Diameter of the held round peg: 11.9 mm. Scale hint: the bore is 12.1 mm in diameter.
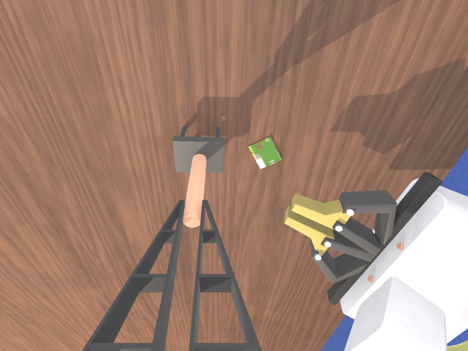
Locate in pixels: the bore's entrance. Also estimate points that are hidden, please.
[199, 159]

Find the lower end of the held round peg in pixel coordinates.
[199, 159]

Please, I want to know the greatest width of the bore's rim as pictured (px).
14

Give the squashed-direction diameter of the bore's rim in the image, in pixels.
11

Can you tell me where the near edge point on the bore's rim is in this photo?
[200, 153]

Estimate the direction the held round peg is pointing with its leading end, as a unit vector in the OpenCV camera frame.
[0.00, -0.56, 0.83]

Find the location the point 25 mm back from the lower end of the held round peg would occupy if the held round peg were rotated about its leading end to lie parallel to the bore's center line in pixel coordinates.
[197, 177]

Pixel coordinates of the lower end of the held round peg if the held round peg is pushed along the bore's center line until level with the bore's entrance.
[199, 158]

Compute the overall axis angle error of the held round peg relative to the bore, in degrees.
0
